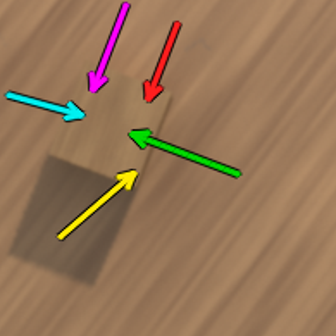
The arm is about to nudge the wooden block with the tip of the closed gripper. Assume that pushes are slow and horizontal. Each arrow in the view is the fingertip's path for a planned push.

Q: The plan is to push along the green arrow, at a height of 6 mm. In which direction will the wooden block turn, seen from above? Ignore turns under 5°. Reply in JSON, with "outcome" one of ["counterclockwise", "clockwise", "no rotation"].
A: {"outcome": "no rotation"}

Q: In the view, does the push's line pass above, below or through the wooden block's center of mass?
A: Through it

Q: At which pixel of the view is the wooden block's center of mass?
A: (112, 125)

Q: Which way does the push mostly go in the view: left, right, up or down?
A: left

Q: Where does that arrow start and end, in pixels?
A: From (237, 174) to (132, 134)
